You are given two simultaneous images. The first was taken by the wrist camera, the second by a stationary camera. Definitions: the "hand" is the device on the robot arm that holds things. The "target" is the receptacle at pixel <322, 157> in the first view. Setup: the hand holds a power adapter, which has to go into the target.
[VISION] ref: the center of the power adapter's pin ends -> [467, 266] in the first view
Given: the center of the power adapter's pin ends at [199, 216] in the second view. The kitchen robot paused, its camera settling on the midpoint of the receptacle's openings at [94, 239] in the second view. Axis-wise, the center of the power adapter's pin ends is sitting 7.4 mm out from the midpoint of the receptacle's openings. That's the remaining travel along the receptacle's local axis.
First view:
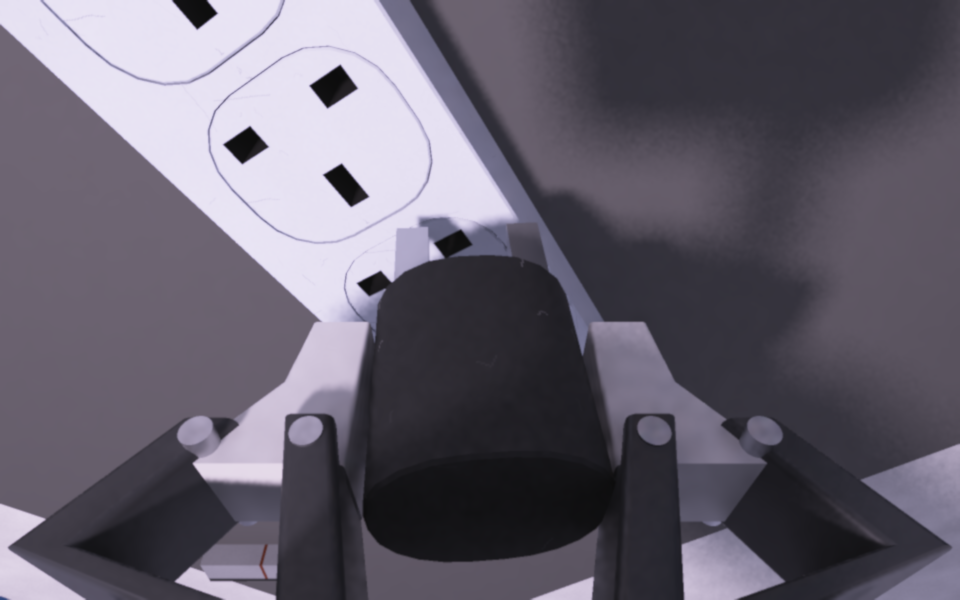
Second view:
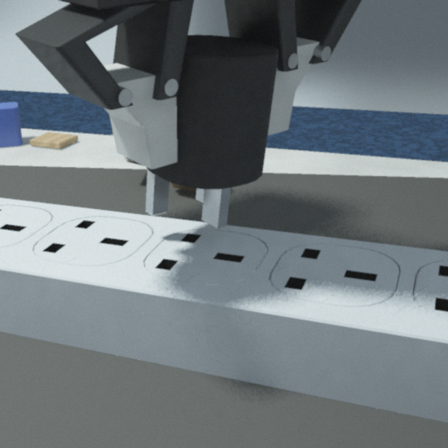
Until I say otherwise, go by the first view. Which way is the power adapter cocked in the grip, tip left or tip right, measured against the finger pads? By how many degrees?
4° left
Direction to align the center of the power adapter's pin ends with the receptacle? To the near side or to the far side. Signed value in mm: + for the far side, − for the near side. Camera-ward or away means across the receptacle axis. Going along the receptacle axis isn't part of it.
-15.0
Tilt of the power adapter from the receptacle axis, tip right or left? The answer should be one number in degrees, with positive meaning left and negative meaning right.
4
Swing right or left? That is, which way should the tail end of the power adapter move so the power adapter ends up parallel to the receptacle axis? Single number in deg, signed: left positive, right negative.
4
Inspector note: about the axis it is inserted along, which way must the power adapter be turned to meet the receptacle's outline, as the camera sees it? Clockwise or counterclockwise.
counterclockwise
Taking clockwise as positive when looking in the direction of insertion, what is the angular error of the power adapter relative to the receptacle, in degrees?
30°
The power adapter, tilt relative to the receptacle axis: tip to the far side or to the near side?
near side
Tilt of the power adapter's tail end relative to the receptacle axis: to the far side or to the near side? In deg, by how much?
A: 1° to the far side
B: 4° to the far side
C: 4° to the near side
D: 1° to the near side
B
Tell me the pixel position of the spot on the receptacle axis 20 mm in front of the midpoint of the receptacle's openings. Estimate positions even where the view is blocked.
[299, 210]
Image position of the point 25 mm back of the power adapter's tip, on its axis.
[475, 356]
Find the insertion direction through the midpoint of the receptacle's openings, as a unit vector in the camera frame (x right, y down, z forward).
[-0.03, -0.65, 0.76]
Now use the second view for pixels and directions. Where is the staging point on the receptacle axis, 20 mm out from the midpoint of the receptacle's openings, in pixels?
[89, 183]
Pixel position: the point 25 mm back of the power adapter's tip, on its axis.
[205, 143]
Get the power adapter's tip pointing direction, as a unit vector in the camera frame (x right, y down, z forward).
[-0.05, 0.87, 0.50]
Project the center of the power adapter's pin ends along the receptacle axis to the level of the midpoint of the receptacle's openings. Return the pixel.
[199, 236]
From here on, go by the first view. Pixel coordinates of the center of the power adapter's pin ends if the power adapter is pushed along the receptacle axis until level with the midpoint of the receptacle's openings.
[467, 246]
